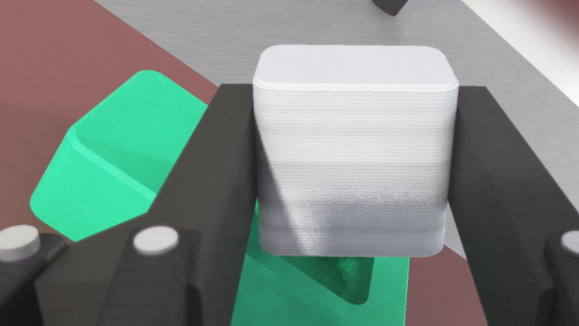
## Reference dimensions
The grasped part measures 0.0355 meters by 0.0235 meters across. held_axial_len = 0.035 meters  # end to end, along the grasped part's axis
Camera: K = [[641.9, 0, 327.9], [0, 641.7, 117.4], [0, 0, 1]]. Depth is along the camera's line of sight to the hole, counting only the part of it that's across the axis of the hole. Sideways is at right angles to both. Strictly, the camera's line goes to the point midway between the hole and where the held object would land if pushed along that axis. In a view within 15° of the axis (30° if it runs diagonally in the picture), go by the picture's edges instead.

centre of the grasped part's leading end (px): [350, 224]
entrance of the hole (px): [302, 228]
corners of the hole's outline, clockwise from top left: [247, 153], [377, 241], [365, 314], [212, 212]
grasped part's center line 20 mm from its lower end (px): [352, 135]
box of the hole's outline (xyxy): [212, 153, 377, 314]
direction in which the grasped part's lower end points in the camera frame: [-0.01, 0.92, 0.40]
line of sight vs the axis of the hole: 56 degrees
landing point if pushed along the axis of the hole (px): [321, 255]
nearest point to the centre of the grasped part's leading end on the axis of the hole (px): [330, 197]

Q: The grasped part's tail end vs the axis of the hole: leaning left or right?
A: left

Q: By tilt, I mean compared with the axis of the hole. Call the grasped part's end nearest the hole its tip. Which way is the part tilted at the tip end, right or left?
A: Right

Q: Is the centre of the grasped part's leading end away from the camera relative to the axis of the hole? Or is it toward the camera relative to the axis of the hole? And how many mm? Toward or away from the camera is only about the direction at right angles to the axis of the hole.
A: toward, 2.8 mm

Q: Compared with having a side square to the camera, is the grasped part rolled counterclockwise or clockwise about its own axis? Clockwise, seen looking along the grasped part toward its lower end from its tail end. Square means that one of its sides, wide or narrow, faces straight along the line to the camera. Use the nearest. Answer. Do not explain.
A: counterclockwise

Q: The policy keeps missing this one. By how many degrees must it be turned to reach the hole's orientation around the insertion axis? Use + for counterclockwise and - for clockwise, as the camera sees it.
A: -8°

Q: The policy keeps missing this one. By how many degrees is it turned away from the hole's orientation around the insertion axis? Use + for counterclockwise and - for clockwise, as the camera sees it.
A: 8°

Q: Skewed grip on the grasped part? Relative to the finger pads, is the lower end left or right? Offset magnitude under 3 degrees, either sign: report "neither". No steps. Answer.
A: neither

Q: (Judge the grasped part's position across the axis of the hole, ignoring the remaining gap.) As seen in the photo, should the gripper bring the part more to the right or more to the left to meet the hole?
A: It should bring it more to the left.
